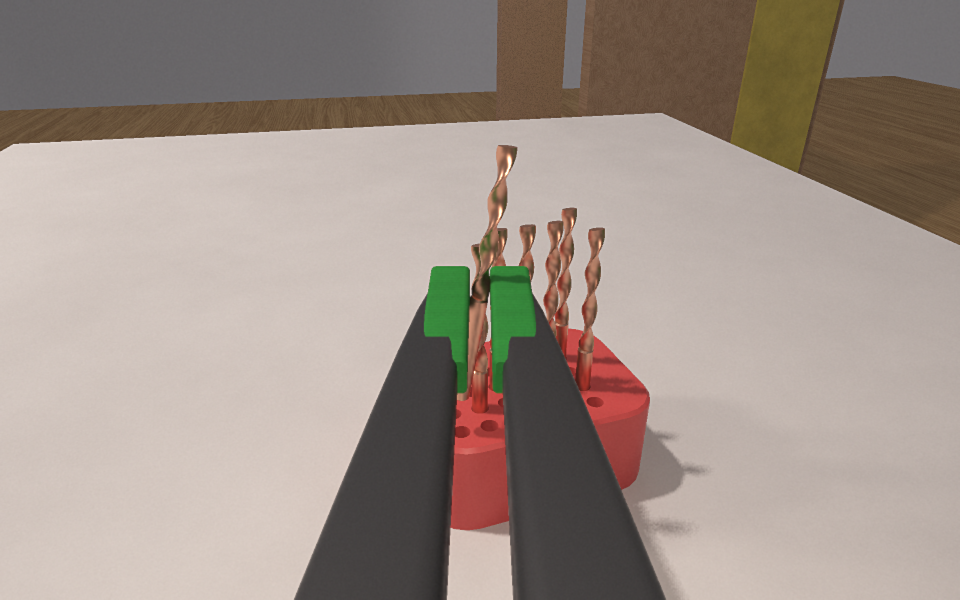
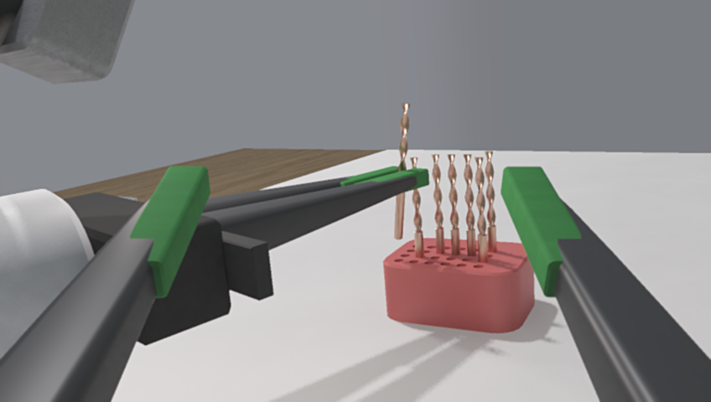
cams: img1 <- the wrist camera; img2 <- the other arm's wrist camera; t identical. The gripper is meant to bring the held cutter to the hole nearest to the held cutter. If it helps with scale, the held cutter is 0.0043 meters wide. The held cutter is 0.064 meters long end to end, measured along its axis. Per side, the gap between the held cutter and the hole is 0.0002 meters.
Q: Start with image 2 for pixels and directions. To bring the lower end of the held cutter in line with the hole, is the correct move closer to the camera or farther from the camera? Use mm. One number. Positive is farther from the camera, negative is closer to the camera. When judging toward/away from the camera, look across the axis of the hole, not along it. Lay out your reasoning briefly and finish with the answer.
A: Image 2: bottom at (398, 238), hole at (398, 260)
Image 1: bottom at (460, 396), hole at (461, 431)
Let g be the gap along the axis, d the offset away from image 2's camera, and s the offset to the right in image 2
s ≈ 0.5 mm
In image 2 it looks 10.3 mm out along the axis: 0.95 g + 0.31 d = 10.3
In image 1 it looks 0.0 mm across the axis (right is positive): -0.66 d + 0.75 s = 0.0
Solving: g = 10.7 mm, d = 0.6 mm
Answer: -0.6
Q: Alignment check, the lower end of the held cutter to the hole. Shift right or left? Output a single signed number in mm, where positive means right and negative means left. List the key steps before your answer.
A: Bottom at (398, 238), hole at (398, 260)
Gap along the axis ≈ 10.7 mm
Pushed straight in, it lands at (399, 260)
Its miss has a component of 1.0 px right
Scale that way ≈ 2.11 px/mm
Offset = 1.0 / 2.11 = 0.5 mm
Answer: -0.5
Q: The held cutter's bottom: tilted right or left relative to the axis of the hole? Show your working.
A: Bottom at (398, 238)
50 mm back along its center line: (404, 135)
If it were straight, that would be at (390, 133)
The difference has a component of 12.9 px right
At about 2.22 px/mm, that's 12.9 / 2.22 = 5.8 mm
Its upper end leans asin(5.8 / 50) = 7° that way, so its bottom points left
Answer: Left
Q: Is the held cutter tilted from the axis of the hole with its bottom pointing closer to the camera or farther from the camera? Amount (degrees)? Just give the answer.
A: Farther, 7°
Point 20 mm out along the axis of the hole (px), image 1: (460, 367)
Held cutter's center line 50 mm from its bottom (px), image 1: (495, 211)
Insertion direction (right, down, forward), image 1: [0.00, 0.88, 0.47]
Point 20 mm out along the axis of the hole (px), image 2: (395, 219)
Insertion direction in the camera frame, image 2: [0.08, 0.97, 0.22]
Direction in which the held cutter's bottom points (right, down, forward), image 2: [-0.03, 0.94, 0.33]
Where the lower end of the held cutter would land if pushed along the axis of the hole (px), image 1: (461, 430)
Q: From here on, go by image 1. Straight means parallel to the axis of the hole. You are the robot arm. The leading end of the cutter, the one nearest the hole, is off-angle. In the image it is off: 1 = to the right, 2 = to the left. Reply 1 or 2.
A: 2
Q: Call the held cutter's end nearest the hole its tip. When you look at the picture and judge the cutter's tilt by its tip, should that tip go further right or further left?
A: The tip should go further right.
